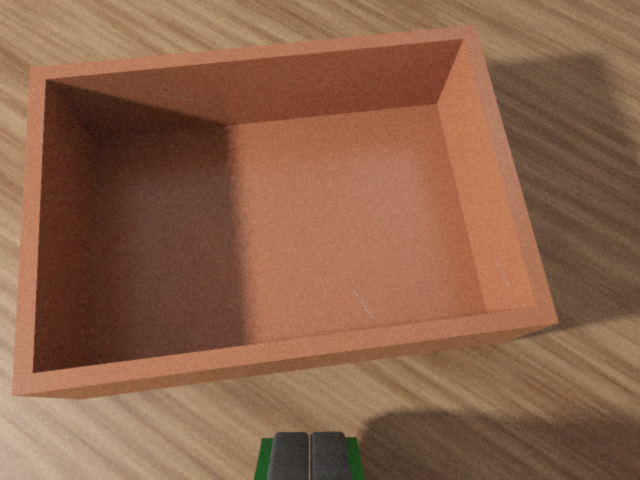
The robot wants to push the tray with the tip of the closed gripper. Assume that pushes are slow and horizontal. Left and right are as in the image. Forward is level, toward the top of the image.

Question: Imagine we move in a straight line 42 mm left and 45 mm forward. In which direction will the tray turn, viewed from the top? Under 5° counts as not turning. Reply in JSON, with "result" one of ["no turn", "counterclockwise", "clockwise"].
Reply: {"result": "clockwise"}
